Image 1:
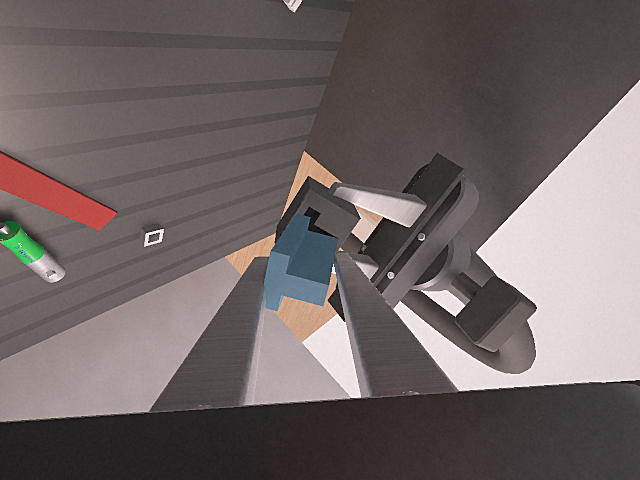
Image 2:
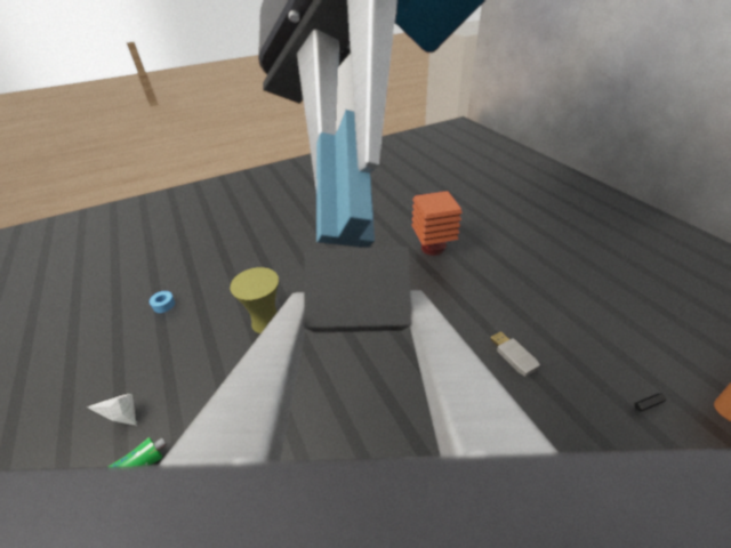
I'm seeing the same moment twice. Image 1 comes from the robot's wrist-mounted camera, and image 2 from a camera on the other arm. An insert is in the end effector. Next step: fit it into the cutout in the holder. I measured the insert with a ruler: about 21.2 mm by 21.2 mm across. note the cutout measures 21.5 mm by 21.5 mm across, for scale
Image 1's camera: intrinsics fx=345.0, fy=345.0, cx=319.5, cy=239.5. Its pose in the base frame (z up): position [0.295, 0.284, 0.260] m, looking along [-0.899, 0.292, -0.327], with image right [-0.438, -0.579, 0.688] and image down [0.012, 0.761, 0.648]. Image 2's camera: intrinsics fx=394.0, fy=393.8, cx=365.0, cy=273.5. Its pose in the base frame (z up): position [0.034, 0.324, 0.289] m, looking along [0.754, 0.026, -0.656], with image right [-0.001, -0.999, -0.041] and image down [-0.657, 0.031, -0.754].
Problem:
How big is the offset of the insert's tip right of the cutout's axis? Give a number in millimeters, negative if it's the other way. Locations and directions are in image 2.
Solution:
0
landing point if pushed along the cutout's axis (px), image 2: (352, 259)
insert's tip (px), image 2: (351, 232)
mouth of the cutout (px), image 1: (316, 235)
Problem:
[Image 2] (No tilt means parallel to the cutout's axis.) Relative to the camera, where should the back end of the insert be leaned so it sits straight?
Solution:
Toward the camera
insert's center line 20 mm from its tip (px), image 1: (307, 256)
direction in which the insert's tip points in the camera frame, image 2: [0.05, 0.92, -0.39]
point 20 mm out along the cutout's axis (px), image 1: (318, 252)
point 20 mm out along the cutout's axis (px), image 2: (350, 205)
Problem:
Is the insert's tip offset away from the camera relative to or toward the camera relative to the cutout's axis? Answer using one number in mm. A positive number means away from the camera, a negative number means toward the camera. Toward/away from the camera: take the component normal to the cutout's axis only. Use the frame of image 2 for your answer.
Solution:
2
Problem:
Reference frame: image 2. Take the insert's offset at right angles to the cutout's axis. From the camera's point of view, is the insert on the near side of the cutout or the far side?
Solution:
The far side.
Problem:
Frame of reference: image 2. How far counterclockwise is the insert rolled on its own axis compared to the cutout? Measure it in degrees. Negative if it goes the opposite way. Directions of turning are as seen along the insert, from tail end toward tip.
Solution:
19
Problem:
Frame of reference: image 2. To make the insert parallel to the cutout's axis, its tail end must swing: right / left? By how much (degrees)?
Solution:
right, 1°
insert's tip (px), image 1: (313, 240)
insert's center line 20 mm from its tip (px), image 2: (349, 187)
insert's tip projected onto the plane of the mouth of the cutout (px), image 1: (312, 232)
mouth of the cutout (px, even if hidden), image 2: (351, 258)
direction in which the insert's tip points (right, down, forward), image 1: [0.11, -0.32, 0.94]
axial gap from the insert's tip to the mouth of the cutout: 10 mm
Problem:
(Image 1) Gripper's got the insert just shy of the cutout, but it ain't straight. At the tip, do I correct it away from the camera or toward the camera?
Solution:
Toward
